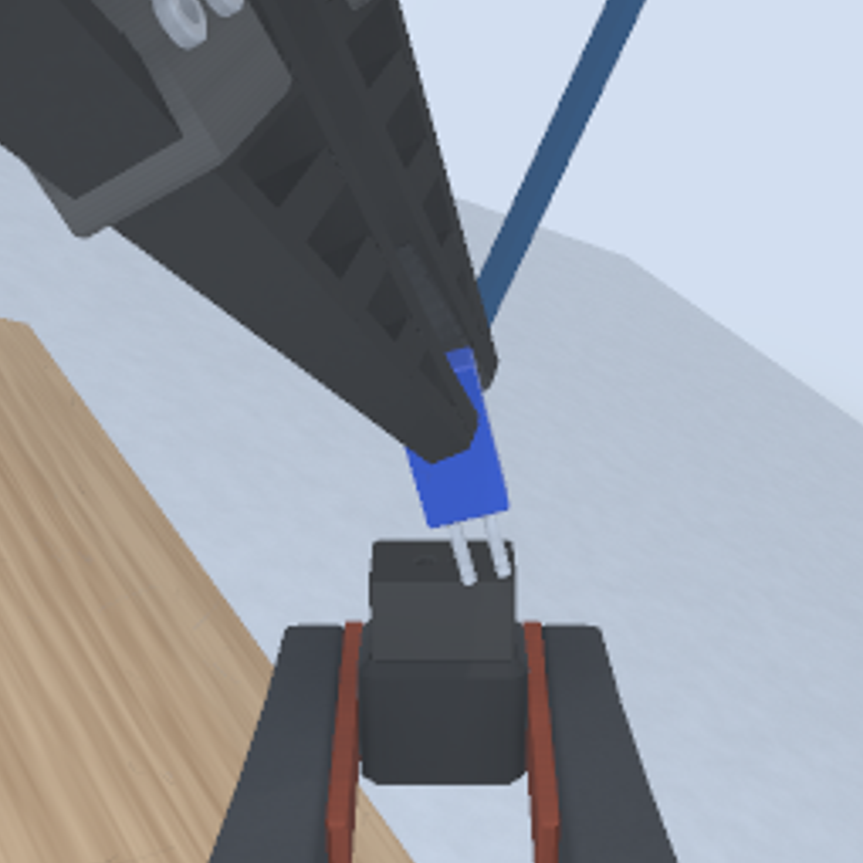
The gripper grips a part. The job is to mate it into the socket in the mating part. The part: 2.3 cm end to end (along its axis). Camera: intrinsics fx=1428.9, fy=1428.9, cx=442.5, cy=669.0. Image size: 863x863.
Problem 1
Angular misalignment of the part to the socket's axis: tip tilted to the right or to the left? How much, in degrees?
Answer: 14° right
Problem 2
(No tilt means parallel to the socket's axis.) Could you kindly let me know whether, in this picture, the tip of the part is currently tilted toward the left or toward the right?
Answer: The tip is tilted toward the right.
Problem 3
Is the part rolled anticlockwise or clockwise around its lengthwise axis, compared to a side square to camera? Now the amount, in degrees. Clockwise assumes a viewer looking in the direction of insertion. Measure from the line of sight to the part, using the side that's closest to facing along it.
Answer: Unclear from this view: probably between 16° clockwise and 16° anticlockwise. A closer look or another angle would help.
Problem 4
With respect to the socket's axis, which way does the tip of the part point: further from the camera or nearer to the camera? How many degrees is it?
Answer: 9° further
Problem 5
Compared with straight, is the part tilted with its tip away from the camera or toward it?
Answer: It's tilted with its tip away from the camera.
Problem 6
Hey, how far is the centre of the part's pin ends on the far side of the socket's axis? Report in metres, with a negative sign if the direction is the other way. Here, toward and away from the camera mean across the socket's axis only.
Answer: -0.0080
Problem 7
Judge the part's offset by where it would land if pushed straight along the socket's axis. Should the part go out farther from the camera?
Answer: Yes
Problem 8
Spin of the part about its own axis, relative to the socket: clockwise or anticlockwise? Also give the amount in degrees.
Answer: Hard to tell from this view: somewhere between 7° clockwise and 26° anticlockwise. I'd look again from closer, or from another side.
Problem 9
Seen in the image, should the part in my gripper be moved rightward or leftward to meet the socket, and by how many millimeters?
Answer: Leftward, 4.5 mm
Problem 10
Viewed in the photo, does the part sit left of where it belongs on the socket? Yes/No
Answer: No
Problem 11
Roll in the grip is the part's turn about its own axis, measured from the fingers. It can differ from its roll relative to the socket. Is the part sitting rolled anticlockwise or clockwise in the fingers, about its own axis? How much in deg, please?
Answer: Can't tell exactly from this view: somewhere between 14° clockwise and 18° anticlockwise. A closer look or another angle would help.
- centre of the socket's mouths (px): (442, 560)
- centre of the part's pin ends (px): (487, 577)
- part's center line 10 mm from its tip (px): (463, 490)
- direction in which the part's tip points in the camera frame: [0.24, 0.79, 0.56]
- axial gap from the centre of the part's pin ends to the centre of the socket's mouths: 0.0015 m
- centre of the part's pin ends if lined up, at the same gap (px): (442, 546)
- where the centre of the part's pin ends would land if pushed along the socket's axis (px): (486, 591)
